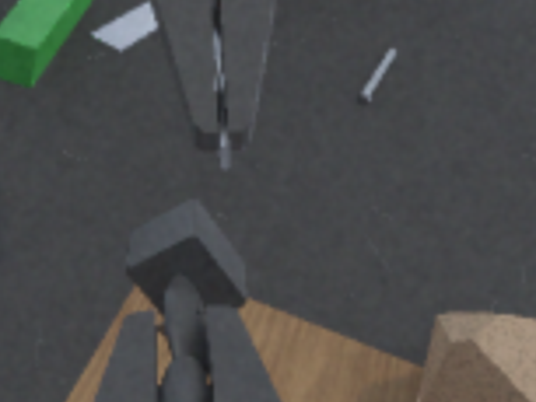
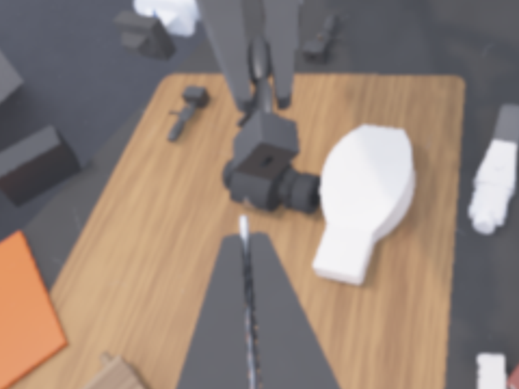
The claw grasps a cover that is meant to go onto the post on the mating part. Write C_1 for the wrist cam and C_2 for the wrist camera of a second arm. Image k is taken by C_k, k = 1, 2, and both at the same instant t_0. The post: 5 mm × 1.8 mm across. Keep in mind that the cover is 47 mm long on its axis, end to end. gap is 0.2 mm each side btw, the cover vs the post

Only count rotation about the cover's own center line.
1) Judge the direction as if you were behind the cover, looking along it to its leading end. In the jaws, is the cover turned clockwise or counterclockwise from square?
counterclockwise
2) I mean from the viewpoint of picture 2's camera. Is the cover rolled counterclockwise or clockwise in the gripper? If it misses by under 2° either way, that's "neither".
clockwise
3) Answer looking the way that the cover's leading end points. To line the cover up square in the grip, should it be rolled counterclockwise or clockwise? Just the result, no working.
clockwise
